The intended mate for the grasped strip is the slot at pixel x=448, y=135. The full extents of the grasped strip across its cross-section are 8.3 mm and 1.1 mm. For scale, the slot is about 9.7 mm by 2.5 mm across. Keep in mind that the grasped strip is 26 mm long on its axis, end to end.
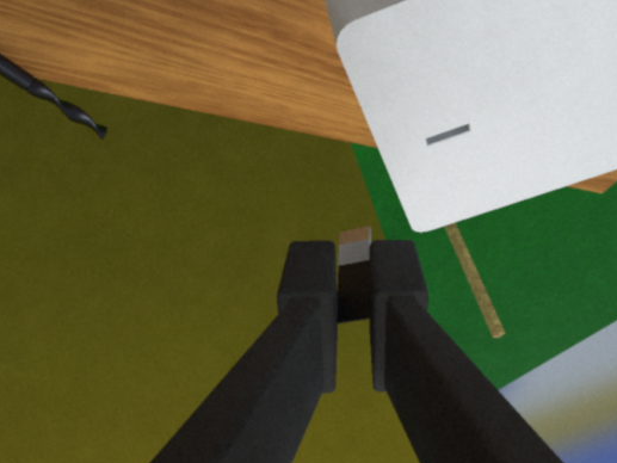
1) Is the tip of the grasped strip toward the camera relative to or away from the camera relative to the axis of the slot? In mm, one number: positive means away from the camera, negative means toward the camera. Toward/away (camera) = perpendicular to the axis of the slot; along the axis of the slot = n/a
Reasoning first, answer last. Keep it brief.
Tip at (355, 230), slot at (448, 135)
Gap along the axis ≈ 2.8 mm
Pushed straight in, it lands at (353, 221)
Its miss has a component of 54.2 px away from the camera
Scale that way ≈ 2.48 px/mm
Offset = 54.2 / 2.48 = 21.9 mm
Final answer: 21.9
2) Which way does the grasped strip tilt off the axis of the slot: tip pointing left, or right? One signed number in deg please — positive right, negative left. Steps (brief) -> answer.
Tip at (355, 230)
20 mm back along its center line: (353, 298)
If it were straight, that would be at (371, 299)
The difference has a component of 16.5 px left
At about 4.16 px/mm, that's 16.5 / 4.16 = 4.0 mm
Its tail end leans asin(4.0 / 20) = 12° that way, so its tip points right
Final answer: 12
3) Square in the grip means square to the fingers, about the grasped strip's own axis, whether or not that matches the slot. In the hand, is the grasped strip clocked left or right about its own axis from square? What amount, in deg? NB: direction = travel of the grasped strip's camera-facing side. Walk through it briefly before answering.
Across its tip, its midline runs from (340, 233) to (370, 227)
Square in the fingers, that would run from (339, 229) to (371, 230)
So it's rolled about 22° left
Final answer: left, 22°
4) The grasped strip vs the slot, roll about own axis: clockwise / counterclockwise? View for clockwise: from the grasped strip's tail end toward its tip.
counterclockwise
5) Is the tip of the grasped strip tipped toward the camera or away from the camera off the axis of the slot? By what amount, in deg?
away, 6°
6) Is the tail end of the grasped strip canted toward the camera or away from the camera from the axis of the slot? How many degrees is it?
toward, 6°
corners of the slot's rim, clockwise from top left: (425, 139), (469, 124), (470, 131), (427, 146)
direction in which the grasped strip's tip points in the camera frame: [0.00, -0.85, 0.53]
